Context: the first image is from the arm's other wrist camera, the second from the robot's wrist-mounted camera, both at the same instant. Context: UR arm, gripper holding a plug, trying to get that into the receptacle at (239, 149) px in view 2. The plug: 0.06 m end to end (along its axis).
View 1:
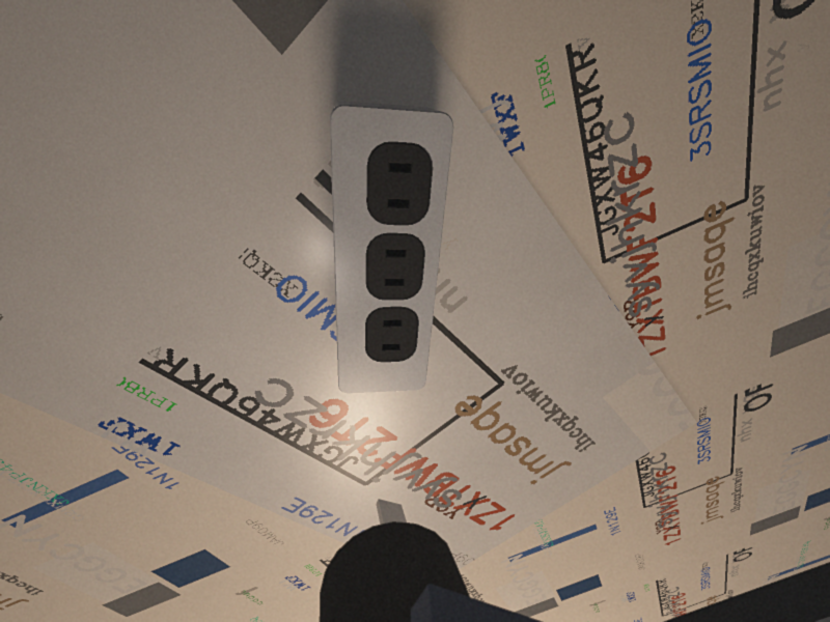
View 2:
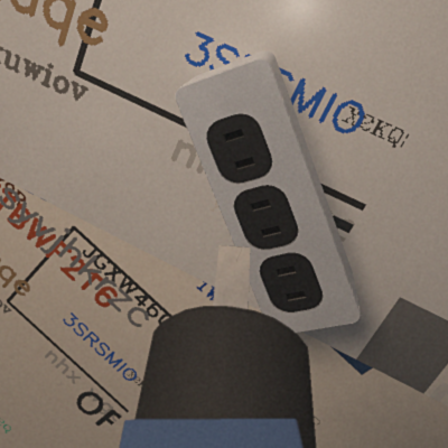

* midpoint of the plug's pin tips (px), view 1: (379, 526)
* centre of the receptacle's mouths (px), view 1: (391, 335)
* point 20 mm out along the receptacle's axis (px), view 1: (396, 362)
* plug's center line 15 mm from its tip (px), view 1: (388, 573)
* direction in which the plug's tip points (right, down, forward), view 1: [-0.22, -0.14, 0.97]
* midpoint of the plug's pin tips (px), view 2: (234, 265)
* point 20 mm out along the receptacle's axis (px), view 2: (231, 167)
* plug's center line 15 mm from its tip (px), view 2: (230, 336)
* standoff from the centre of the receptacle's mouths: 86.4 mm
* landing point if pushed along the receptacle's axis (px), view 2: (265, 141)
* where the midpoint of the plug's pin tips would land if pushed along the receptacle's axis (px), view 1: (365, 336)

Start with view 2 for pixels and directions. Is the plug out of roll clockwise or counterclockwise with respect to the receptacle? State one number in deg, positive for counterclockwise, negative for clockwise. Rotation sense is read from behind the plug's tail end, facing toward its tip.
-23

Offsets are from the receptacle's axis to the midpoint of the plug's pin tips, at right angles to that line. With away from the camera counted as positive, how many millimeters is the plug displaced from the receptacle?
-7.2 mm

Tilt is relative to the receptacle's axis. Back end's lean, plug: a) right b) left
a

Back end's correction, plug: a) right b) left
b

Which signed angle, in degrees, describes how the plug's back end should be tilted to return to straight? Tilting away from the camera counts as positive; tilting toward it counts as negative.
-19°

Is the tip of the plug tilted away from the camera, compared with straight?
No
